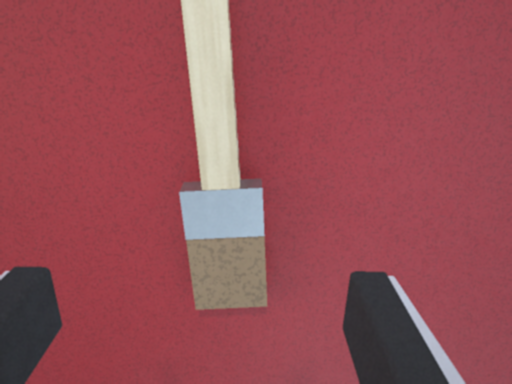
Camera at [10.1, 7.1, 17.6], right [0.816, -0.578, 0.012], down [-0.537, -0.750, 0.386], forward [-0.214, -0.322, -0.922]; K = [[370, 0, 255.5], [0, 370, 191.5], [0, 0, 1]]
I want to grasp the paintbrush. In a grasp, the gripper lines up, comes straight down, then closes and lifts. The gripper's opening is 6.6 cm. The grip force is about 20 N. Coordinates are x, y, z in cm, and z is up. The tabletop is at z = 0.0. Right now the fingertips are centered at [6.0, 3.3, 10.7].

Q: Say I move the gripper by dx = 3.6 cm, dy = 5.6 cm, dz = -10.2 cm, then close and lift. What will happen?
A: It's held firmly, and lifts cleanly.
